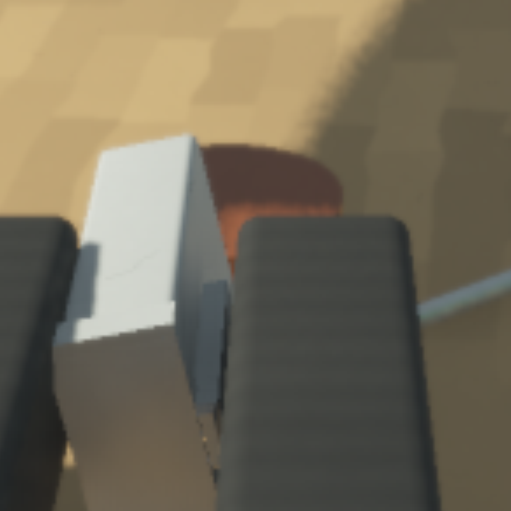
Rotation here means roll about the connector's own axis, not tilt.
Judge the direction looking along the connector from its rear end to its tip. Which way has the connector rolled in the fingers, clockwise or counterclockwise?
counterclockwise
